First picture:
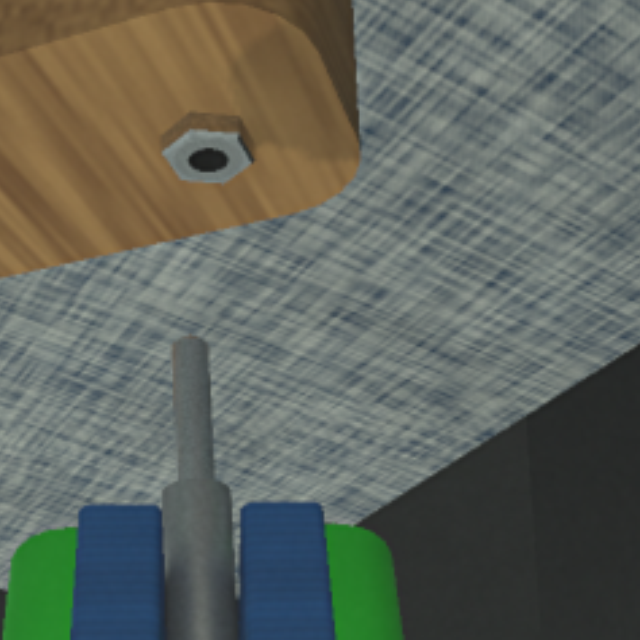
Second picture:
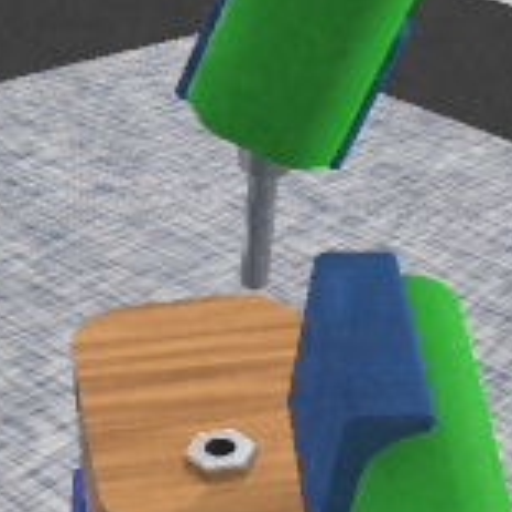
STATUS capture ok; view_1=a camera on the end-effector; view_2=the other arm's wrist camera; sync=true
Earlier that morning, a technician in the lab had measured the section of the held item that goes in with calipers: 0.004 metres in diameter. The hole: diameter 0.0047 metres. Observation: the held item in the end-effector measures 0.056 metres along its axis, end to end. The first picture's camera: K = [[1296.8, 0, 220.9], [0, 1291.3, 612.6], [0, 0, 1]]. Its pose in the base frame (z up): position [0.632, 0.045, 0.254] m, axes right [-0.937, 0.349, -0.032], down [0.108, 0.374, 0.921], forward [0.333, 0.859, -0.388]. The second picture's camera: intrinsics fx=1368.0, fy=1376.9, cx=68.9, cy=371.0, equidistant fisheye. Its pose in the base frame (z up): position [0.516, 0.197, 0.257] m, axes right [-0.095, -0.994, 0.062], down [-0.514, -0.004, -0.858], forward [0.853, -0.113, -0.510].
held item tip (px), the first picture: (189, 342)
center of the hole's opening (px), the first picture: (208, 160)
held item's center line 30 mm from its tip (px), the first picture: (200, 603)
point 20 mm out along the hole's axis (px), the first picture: (211, 316)
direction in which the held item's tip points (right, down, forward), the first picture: [-0.04, -0.93, 0.36]
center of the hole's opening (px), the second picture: (220, 447)
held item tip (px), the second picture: (253, 285)
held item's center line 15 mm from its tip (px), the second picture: (262, 186)
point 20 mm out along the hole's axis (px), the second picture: (216, 327)
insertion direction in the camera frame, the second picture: [0.08, 0.85, 0.52]
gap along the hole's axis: 26 mm
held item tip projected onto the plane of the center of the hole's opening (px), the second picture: (255, 440)
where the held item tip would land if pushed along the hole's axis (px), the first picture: (186, 134)
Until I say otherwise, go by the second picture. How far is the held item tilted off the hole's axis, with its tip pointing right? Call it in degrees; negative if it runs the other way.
-5.7
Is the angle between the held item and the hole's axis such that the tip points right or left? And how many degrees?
left, 5.7°
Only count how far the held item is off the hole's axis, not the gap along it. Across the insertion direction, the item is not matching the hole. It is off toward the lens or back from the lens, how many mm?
Back from the lens, 2 mm.
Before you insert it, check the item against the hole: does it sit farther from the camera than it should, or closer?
Farther
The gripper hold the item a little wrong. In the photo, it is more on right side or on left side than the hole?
Right side
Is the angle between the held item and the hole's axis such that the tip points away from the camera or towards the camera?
away
